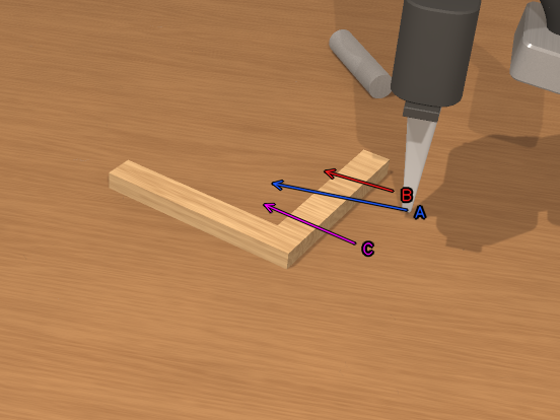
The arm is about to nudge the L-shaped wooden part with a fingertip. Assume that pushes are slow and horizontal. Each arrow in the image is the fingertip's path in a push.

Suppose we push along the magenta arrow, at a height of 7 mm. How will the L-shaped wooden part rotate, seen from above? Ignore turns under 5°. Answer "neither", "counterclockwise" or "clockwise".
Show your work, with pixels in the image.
The push goes from [354, 243] to [265, 204].
In the image, it goes mostly left.
The center of mass is at [263, 205].
The push's line passes through the center of mass.
Pushing left, through the center of mass, slides it with almost no turn.
Answer: neither
